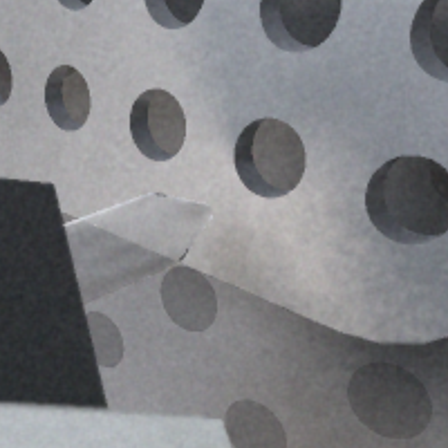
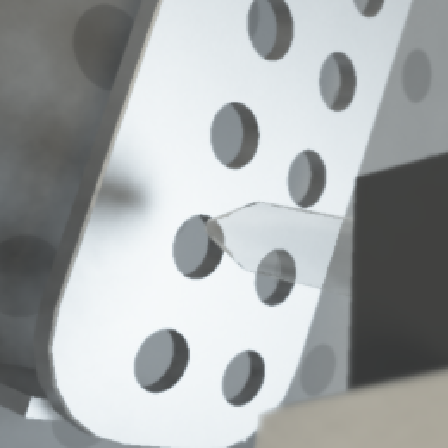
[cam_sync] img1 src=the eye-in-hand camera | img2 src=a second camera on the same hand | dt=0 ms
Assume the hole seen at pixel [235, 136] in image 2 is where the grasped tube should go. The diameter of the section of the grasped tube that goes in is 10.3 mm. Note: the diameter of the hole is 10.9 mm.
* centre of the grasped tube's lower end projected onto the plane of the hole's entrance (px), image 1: (243, 196)
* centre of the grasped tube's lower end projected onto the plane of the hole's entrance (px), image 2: (175, 218)
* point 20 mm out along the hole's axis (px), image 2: (329, 149)
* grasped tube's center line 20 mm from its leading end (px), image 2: (313, 249)

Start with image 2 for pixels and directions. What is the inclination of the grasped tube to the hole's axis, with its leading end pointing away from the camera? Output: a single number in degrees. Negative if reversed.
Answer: -1

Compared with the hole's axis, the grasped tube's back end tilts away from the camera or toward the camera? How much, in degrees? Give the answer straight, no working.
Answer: away, 1°
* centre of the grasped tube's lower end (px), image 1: (204, 212)
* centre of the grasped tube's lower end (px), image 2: (211, 227)

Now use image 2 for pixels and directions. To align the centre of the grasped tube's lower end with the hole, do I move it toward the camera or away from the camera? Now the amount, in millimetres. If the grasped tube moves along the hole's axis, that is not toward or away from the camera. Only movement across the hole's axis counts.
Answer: away, 10.0 mm
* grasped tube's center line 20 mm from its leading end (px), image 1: (100, 254)
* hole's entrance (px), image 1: (157, 125)
